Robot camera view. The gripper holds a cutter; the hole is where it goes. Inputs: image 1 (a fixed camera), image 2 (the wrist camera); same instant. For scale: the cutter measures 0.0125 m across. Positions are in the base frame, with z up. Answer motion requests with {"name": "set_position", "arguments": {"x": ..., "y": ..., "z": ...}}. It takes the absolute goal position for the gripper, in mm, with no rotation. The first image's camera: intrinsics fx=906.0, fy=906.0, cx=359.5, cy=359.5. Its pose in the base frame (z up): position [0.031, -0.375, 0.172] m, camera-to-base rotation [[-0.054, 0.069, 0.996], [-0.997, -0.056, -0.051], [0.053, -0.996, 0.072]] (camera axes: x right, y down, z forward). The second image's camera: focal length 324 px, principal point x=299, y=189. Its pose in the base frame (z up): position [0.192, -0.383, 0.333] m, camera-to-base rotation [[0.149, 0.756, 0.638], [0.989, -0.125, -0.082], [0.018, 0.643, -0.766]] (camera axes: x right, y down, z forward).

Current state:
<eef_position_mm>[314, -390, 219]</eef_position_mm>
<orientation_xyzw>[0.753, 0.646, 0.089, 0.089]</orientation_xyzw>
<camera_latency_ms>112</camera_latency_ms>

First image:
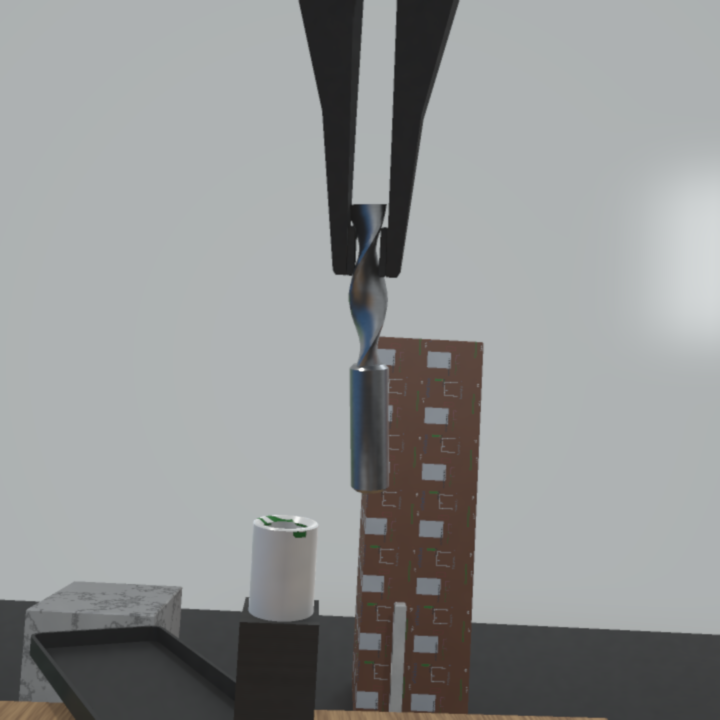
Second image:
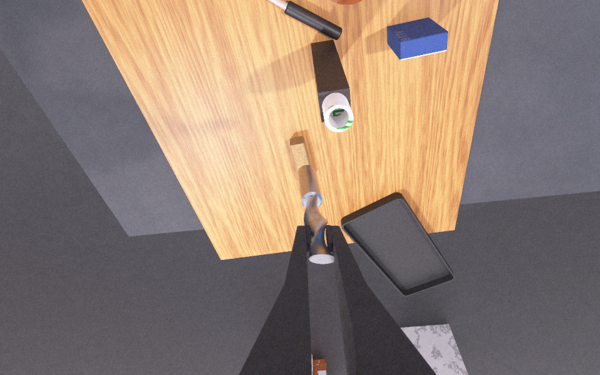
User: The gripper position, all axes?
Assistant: [314, -390, 219]
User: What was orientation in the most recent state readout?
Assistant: [0.753, 0.646, 0.089, 0.089]
